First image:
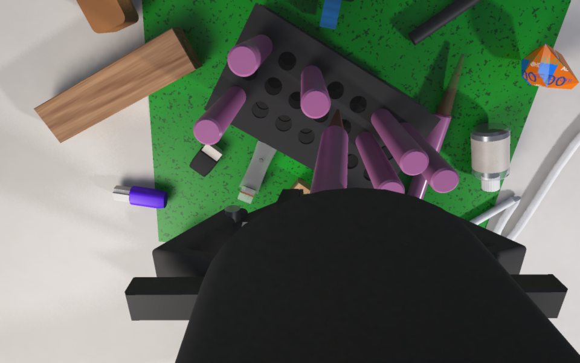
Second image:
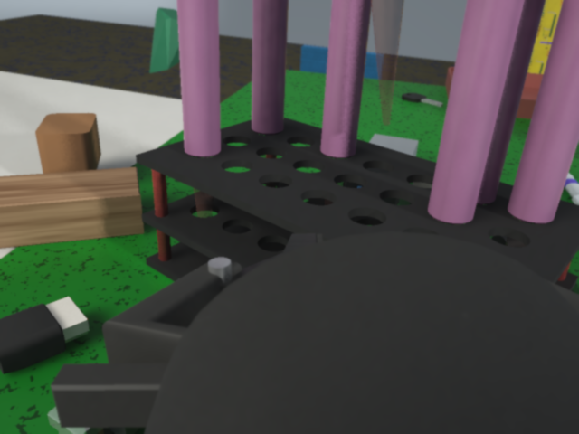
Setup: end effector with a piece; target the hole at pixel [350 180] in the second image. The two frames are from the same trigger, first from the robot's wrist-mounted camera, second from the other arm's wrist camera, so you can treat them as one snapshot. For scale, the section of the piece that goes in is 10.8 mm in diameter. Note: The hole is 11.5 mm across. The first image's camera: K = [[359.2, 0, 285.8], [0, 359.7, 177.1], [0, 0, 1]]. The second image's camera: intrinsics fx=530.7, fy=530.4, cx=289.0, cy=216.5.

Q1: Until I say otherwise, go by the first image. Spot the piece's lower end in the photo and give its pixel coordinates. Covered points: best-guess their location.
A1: (337, 110)
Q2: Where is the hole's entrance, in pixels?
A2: (320, 114)
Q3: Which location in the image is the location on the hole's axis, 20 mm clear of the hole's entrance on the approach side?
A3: (321, 122)
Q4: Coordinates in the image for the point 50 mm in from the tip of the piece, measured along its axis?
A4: (334, 141)
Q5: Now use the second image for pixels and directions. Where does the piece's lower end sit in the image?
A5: (386, 123)
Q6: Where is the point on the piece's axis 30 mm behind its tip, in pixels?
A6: (387, 30)
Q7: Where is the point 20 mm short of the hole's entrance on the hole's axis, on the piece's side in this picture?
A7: (356, 124)
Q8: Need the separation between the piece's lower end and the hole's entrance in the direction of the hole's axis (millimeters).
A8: 18.9 mm
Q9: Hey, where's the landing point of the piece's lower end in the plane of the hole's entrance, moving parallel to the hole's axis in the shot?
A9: (379, 176)
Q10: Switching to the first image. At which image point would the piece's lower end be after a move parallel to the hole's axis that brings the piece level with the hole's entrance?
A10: (335, 103)
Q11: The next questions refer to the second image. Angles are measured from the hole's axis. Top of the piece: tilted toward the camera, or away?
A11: Toward
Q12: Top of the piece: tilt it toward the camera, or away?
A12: Away
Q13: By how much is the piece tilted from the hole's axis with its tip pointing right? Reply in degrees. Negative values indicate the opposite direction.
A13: 7
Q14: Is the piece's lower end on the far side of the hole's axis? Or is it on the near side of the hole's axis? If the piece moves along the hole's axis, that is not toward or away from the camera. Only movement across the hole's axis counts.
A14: Far side
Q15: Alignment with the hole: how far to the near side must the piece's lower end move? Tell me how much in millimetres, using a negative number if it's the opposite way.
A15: 7.0
